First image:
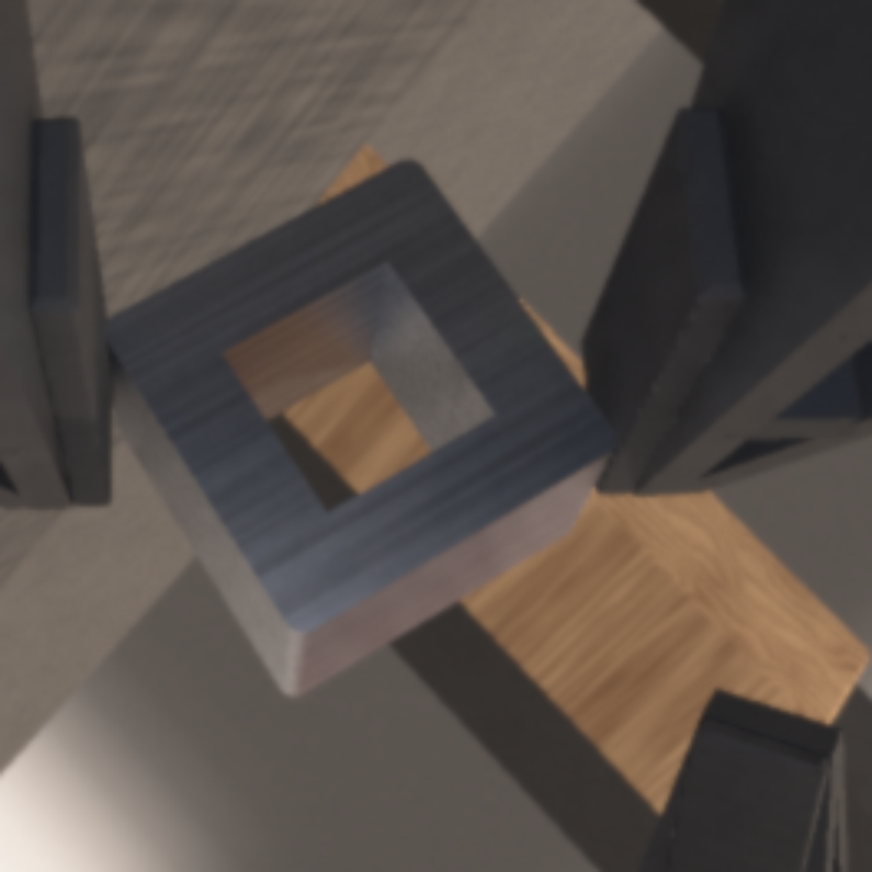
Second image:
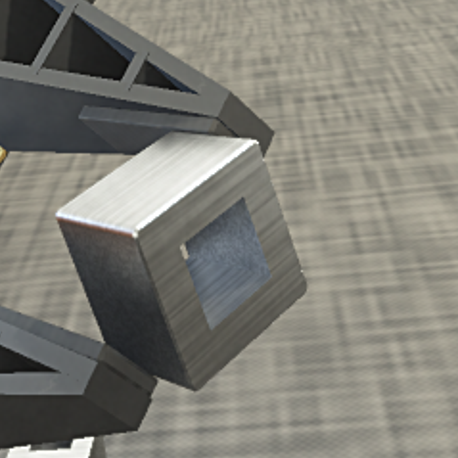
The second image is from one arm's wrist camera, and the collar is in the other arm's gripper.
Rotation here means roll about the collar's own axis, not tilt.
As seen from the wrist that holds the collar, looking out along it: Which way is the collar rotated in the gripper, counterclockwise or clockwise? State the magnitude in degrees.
Counterclockwise, 30 degrees

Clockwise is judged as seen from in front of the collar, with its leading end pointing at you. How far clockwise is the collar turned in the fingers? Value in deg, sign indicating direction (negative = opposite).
30

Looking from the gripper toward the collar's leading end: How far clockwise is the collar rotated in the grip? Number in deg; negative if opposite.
-30
